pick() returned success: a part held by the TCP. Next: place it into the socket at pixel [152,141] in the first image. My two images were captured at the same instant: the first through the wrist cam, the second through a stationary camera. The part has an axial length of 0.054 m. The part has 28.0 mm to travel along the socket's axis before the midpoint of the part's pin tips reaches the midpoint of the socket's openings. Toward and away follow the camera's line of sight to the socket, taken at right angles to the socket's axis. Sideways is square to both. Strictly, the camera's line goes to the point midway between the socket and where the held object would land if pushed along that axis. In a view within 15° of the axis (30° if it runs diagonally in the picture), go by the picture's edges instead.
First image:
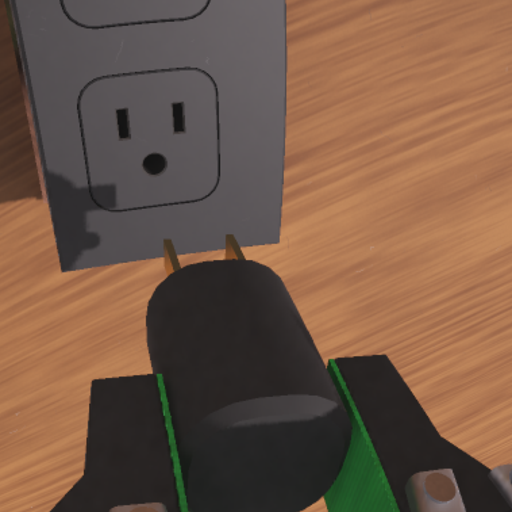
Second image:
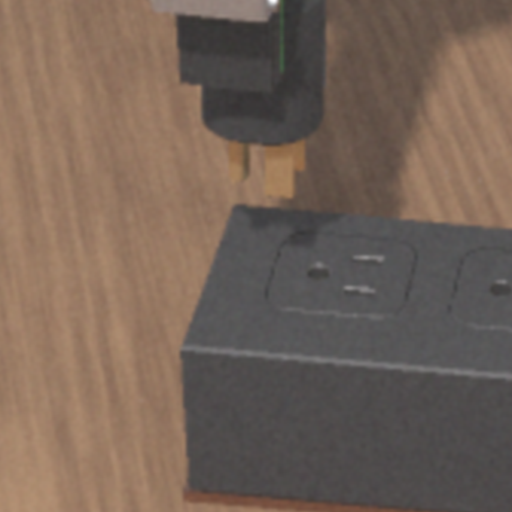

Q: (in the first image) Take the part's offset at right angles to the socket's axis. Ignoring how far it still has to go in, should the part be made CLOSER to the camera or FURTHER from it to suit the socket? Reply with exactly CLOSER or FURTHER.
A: CLOSER
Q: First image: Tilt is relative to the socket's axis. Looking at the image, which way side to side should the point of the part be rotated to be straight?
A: Left
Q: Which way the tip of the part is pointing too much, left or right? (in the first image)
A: It points too much to the right.
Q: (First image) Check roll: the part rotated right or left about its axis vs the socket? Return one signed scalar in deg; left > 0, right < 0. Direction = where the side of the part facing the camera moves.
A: -1
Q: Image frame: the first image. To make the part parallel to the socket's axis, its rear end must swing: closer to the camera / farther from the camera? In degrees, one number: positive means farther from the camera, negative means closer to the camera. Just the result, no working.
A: 2
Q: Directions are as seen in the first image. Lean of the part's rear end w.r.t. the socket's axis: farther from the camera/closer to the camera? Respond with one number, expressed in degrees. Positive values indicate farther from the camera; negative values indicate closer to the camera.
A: -2
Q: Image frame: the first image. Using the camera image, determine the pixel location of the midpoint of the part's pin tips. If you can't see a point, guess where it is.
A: (198,270)
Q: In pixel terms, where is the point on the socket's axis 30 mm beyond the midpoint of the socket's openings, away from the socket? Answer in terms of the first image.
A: (189,197)
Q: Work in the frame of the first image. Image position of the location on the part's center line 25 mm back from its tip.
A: (225,346)
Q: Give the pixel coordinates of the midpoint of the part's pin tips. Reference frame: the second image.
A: (263,180)
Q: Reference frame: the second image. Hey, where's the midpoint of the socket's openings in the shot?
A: (342,274)
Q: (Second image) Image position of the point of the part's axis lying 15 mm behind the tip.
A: (263,126)
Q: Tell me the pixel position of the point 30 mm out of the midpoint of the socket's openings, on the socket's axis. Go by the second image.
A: (341,175)
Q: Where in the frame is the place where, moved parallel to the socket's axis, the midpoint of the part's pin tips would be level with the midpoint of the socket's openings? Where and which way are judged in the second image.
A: (267,272)
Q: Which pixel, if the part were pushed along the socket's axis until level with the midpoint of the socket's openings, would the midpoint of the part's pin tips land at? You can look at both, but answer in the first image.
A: (166,209)
